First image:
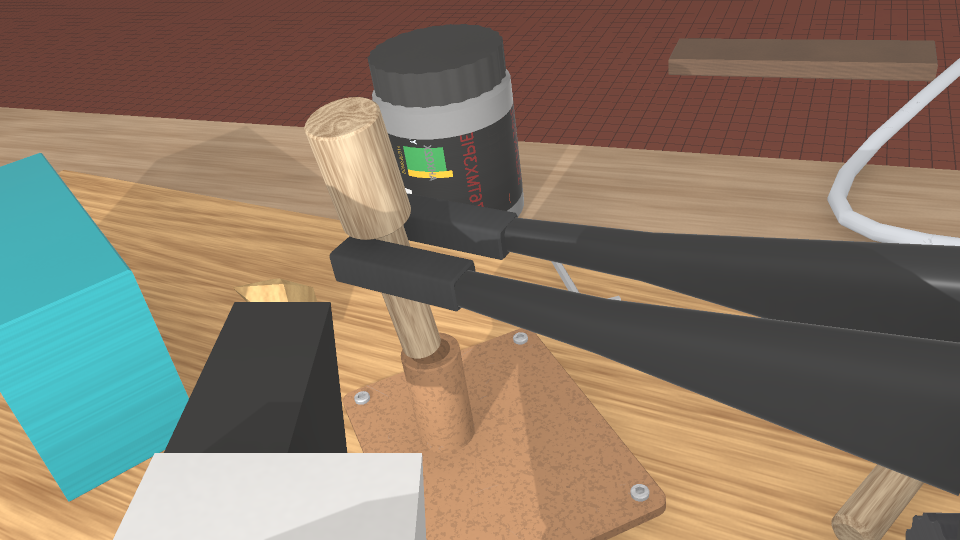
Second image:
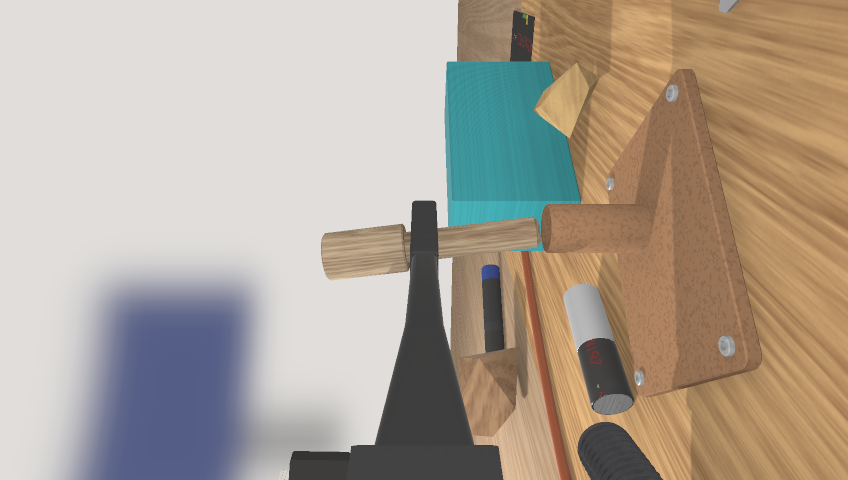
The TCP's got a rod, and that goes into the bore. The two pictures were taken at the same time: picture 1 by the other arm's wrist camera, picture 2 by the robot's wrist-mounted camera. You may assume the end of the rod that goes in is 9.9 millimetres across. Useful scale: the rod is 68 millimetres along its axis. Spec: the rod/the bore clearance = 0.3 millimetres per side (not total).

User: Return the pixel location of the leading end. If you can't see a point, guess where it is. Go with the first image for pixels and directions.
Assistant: [422, 347]

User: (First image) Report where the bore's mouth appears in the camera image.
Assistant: [429, 350]

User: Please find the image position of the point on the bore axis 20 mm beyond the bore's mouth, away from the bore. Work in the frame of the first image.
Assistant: [416, 287]

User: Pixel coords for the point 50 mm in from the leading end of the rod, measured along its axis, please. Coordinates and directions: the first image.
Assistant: [367, 189]

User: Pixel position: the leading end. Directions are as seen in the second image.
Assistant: [538, 231]

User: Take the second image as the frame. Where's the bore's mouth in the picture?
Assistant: [545, 228]

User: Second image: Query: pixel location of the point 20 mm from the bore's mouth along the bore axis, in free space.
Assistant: [481, 228]

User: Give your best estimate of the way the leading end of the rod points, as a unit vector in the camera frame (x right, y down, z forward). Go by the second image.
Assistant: [0.99, -0.12, -0.07]

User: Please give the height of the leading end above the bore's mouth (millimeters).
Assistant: 1.9 mm

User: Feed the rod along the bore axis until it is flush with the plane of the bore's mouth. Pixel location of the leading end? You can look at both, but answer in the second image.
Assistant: [544, 231]

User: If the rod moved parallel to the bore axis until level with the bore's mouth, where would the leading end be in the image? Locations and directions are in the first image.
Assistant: [424, 353]

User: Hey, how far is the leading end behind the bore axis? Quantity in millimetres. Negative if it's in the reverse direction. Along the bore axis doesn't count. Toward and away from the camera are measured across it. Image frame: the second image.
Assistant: 1.4

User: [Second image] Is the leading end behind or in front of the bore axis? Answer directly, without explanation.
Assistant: Behind

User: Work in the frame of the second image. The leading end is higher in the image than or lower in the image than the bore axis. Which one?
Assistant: Lower

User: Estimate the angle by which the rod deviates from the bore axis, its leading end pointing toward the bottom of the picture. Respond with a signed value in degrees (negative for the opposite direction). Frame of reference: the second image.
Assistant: -7

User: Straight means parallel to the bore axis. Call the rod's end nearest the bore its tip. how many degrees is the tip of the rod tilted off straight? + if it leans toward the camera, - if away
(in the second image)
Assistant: +4°
